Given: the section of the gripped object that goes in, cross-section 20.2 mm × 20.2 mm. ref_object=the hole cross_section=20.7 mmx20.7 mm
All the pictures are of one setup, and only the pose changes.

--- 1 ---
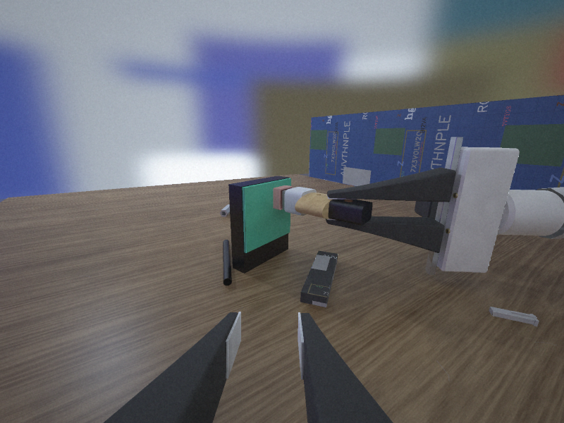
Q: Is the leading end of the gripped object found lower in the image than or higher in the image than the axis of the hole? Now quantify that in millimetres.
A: 0 mm
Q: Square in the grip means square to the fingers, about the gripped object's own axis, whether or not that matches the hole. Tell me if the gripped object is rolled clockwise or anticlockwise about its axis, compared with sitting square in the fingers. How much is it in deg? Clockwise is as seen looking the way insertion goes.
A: 0°
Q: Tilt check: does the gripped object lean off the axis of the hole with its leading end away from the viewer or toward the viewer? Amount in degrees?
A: 0°
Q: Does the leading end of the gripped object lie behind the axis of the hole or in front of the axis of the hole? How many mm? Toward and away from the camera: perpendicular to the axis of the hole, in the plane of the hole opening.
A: 0 mm
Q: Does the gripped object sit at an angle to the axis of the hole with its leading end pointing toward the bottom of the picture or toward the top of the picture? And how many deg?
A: 0°
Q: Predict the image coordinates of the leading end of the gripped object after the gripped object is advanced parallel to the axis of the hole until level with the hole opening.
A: (286, 197)
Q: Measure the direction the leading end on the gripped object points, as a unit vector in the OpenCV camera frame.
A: [-0.79, -0.18, 0.58]

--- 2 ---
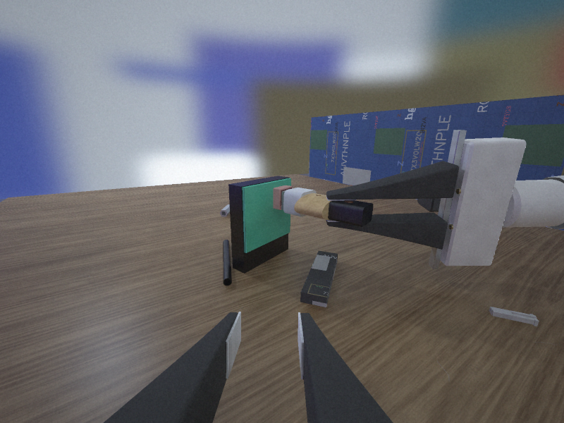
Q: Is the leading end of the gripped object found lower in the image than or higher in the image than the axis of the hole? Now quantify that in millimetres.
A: lower, 1 mm
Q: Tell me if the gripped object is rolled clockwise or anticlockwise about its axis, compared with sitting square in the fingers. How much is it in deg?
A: clockwise, 7°
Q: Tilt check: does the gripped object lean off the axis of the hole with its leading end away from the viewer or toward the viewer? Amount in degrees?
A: 0°
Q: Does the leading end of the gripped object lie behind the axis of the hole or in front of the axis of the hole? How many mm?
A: in front, 4 mm
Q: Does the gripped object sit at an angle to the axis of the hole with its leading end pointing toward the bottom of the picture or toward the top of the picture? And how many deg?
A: 0°
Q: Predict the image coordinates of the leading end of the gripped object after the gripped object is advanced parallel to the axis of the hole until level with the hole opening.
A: (284, 198)
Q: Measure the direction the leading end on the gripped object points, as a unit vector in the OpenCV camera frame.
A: [-0.79, -0.18, 0.58]

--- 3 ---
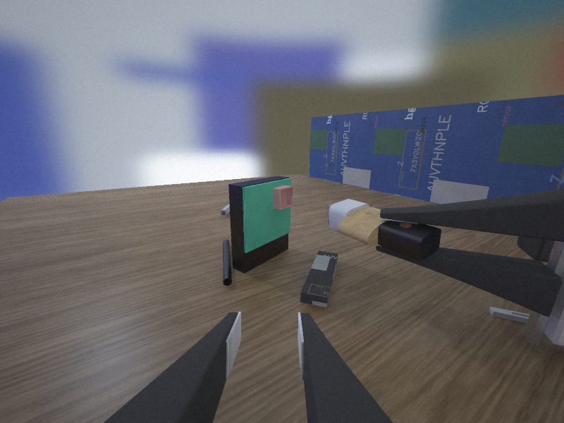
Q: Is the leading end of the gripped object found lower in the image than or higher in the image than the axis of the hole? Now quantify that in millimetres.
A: lower, 5 mm
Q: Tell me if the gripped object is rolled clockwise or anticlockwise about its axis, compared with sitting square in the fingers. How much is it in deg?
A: anticlockwise, 8°
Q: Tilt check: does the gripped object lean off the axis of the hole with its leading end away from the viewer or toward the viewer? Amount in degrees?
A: away, 18°
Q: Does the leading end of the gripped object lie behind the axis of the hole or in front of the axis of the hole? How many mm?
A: in front, 1 mm
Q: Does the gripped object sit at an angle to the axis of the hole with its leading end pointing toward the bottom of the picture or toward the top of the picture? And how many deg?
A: up, 5°
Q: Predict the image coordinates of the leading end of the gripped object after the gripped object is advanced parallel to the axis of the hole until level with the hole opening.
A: (284, 201)
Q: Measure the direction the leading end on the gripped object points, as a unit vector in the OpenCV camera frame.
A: [-0.55, -0.24, 0.80]

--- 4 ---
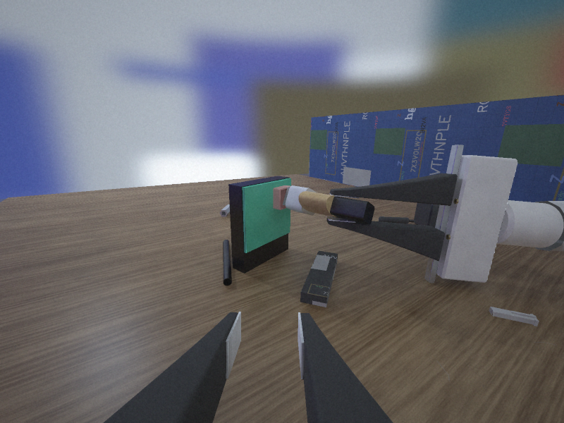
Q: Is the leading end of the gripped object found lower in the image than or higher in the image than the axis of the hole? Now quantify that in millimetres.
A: higher, 1 mm
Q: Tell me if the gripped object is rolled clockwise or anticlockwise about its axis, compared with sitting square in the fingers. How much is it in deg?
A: clockwise, 18°
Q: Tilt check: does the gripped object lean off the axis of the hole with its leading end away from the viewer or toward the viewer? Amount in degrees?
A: 0°
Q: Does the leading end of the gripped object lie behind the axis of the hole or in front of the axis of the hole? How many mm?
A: behind, 2 mm
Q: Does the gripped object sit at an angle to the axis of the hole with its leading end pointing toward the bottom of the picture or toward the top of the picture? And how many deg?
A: 0°
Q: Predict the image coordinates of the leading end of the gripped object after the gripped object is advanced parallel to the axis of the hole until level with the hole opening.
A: (287, 197)
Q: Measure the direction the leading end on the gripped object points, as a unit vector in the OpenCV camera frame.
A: [-0.79, -0.18, 0.58]

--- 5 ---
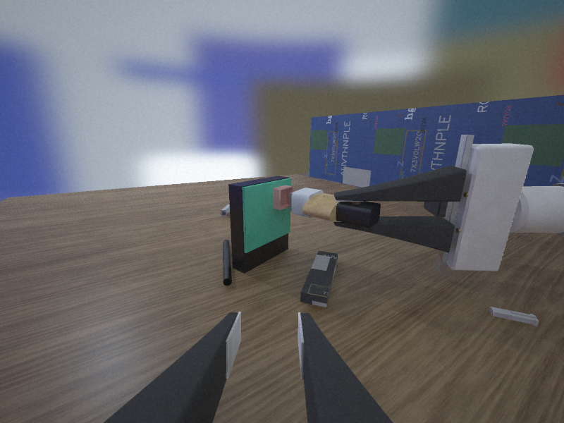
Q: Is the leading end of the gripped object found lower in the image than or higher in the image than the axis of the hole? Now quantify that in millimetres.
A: 0 mm
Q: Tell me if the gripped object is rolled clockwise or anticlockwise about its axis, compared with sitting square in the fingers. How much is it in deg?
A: anticlockwise, 1°
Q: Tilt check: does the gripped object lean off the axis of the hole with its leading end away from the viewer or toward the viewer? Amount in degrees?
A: away, 1°
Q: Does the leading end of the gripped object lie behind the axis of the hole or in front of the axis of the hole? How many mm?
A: behind, 5 mm
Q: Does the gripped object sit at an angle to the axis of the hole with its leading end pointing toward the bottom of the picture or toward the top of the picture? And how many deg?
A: 0°
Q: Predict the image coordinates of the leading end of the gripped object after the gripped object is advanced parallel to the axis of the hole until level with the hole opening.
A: (288, 198)
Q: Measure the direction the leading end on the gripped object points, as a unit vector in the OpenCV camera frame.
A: [-0.78, -0.18, 0.60]

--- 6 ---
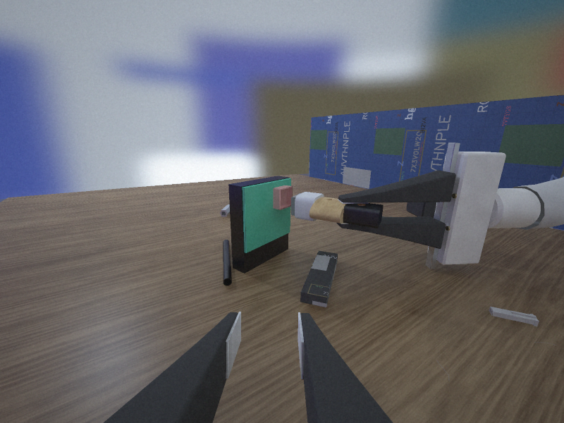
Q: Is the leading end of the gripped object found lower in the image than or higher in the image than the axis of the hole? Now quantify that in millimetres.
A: lower, 4 mm
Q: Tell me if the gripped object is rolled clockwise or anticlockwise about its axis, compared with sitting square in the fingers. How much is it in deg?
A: anticlockwise, 1°
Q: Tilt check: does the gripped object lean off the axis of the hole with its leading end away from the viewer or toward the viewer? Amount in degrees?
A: toward, 9°
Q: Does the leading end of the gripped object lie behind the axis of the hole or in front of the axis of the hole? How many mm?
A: behind, 4 mm
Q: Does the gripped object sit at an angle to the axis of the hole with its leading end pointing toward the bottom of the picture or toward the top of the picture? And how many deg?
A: down, 3°
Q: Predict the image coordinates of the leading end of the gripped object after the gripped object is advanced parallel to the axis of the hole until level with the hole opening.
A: (287, 202)
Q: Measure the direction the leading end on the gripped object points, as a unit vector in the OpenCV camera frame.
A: [-0.88, -0.14, 0.46]

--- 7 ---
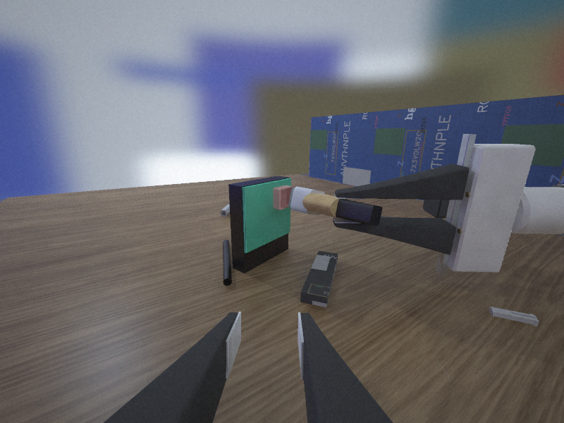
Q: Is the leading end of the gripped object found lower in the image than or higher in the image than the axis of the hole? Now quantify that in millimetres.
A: higher, 2 mm
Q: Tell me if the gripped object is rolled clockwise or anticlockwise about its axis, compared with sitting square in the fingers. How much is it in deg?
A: clockwise, 17°
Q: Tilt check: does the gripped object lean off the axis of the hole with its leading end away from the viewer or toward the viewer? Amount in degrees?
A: away, 2°
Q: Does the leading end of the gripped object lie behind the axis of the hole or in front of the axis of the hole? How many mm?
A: behind, 1 mm
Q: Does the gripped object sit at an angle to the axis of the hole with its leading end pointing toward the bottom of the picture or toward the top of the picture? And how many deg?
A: up, 1°
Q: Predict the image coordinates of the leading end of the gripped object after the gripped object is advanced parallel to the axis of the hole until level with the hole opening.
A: (286, 196)
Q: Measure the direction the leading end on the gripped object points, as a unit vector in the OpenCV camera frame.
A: [-0.77, -0.20, 0.61]

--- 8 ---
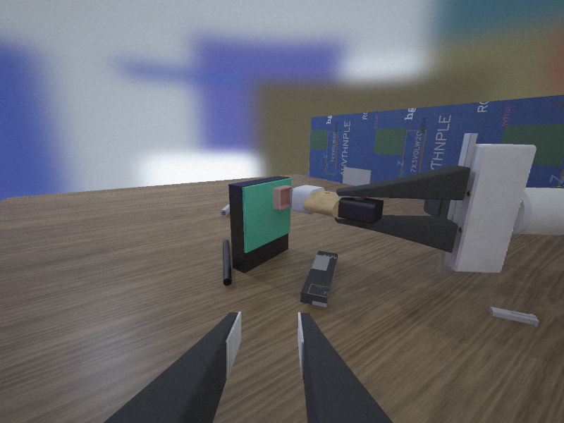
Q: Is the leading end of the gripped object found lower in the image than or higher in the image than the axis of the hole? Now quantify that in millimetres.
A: higher, 3 mm
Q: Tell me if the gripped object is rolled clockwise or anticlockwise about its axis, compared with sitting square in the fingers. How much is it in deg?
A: 0°
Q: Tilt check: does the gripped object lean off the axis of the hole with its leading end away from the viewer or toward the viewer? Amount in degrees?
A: 0°
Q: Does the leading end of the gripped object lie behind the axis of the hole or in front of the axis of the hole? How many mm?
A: in front, 1 mm
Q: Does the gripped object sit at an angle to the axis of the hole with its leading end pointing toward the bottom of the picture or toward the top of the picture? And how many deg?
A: 0°
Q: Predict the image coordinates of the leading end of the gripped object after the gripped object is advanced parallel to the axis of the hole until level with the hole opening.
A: (286, 195)
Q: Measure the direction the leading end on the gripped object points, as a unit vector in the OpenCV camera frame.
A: [-0.79, -0.18, 0.58]
